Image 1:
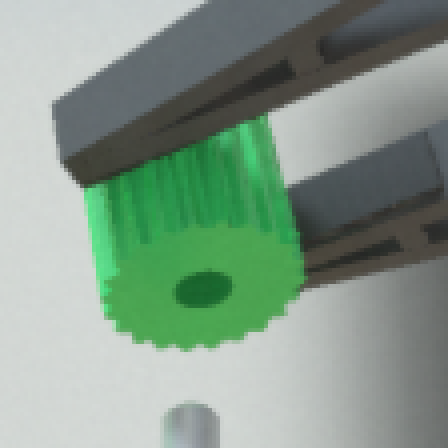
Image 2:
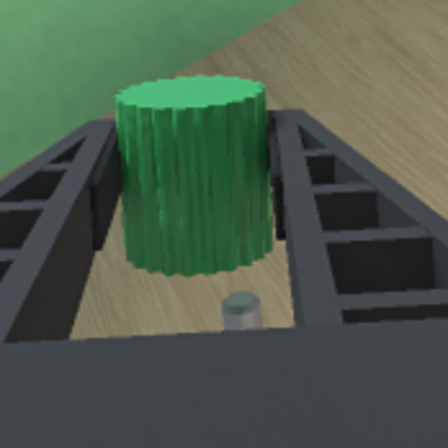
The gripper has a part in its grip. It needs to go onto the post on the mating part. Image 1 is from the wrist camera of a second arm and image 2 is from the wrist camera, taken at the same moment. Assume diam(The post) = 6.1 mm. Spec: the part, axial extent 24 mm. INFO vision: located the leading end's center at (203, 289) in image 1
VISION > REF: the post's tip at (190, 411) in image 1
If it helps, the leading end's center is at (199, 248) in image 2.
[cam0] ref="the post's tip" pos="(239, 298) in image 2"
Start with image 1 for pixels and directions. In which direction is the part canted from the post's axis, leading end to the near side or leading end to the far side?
near side
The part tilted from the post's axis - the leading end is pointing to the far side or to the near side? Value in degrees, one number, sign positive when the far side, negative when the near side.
-6.7
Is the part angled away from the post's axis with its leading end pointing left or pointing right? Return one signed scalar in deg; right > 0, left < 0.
+7.6
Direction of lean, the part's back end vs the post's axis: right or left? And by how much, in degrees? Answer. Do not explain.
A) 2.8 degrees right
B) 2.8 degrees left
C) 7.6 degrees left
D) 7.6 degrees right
C
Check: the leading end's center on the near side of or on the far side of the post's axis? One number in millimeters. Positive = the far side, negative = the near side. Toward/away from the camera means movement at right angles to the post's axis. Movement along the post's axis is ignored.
-6
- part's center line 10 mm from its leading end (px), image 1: (189, 218)
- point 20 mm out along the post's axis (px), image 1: (186, 252)
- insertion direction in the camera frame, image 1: [0.05, 0.85, -0.53]
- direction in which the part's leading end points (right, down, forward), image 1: [0.18, 0.77, -0.61]
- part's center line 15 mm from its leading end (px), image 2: (193, 150)
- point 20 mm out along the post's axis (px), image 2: (225, 180)
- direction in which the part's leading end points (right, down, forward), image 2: [0.05, 1.00, 0.07]
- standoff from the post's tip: 11 mm
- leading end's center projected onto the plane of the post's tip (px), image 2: (208, 316)
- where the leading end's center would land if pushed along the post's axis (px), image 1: (206, 384)
